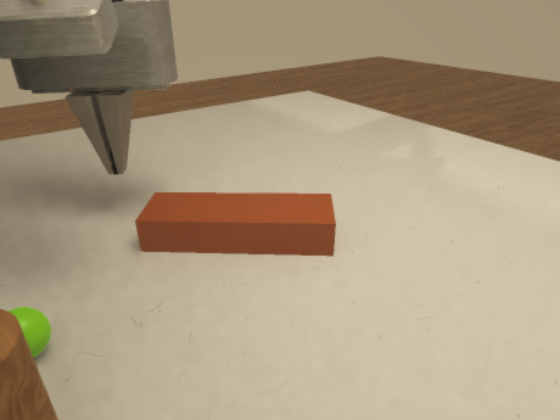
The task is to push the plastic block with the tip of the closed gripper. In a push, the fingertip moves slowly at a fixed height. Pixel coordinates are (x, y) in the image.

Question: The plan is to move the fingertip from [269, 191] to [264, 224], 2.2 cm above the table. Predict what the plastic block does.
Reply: It slides, and turns clockwise by about 35° (seen from above).
